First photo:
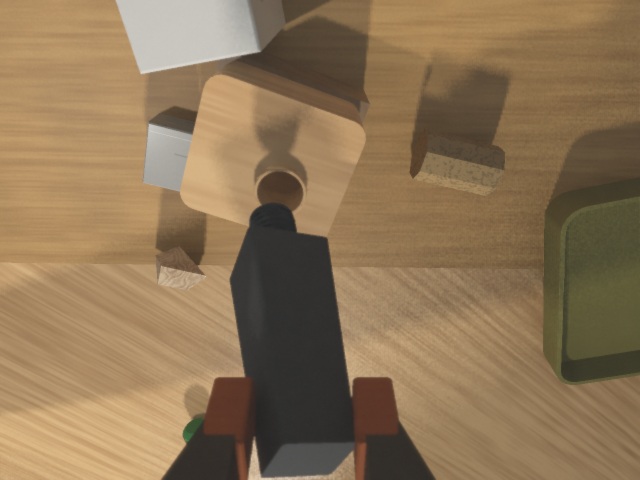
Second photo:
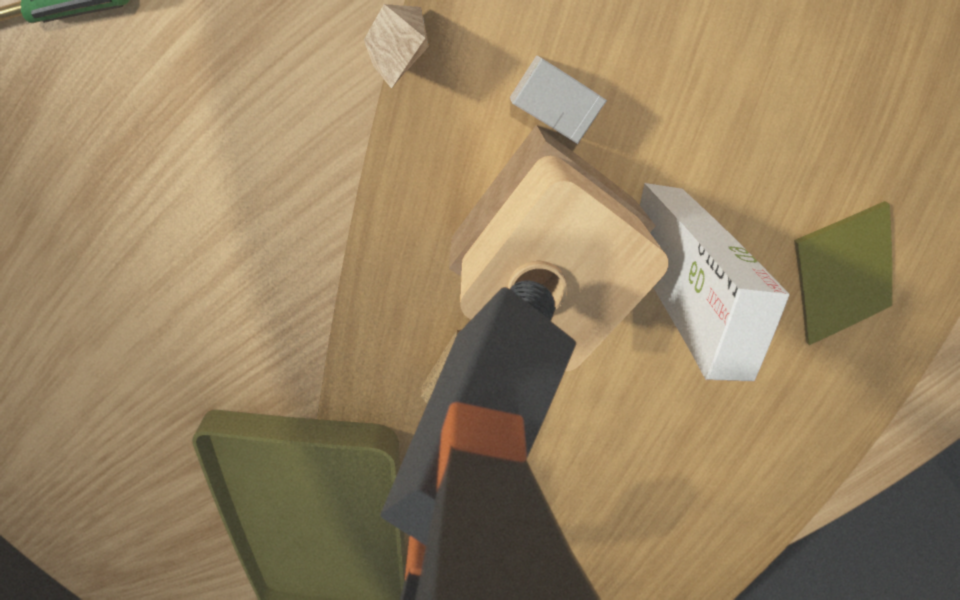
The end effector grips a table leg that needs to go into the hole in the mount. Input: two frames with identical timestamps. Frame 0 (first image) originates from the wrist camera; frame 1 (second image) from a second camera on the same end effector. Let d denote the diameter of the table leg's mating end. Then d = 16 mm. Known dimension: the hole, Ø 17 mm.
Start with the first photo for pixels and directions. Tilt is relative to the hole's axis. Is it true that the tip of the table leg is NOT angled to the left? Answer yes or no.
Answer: no
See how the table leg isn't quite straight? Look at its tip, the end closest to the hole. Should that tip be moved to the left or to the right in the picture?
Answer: Right
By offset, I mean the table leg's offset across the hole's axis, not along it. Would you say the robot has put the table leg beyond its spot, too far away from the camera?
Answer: Yes
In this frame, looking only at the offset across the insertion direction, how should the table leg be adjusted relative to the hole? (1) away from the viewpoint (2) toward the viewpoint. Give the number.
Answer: 2
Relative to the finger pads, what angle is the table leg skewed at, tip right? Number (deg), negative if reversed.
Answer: -10
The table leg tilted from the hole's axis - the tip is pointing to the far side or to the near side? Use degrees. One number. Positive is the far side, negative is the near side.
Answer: -14
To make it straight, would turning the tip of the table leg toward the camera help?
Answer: No
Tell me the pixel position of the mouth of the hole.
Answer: [280, 193]
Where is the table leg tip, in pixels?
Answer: [271, 218]
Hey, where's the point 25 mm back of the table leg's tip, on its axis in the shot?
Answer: [279, 272]
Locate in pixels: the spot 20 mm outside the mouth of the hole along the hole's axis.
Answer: [275, 217]
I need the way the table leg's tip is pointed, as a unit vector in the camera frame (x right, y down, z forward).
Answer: [-0.17, -0.69, 0.70]
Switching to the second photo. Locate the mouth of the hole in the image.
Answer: [538, 291]
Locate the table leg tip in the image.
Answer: [530, 301]
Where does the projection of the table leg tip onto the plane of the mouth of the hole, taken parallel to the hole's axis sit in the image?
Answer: [527, 282]
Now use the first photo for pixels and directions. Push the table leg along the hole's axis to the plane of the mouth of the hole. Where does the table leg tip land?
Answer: [274, 204]
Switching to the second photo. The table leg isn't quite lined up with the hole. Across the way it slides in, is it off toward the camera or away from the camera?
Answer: toward
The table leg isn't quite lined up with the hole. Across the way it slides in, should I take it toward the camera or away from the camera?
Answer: away
